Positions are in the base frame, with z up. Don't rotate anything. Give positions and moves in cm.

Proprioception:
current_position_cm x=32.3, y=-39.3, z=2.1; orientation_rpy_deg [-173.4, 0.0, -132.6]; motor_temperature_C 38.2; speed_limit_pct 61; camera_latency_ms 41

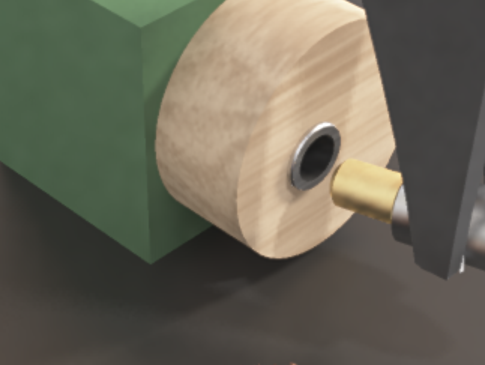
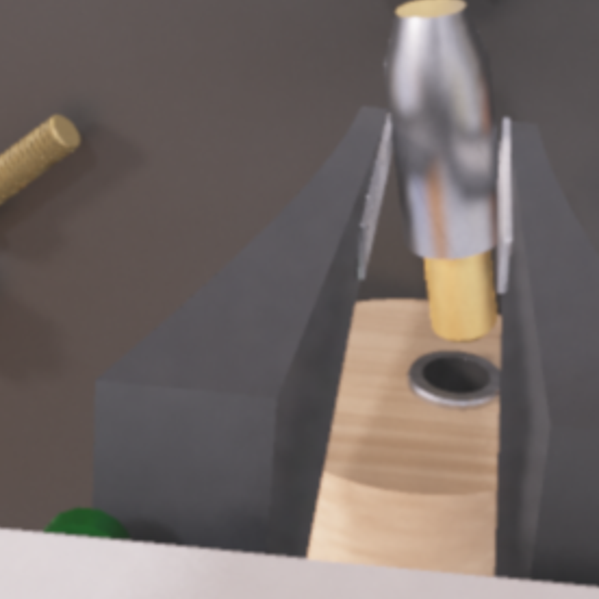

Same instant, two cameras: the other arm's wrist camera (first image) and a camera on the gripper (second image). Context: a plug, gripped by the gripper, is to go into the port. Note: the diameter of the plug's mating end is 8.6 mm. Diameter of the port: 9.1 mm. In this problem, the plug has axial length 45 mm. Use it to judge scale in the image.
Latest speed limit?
61%
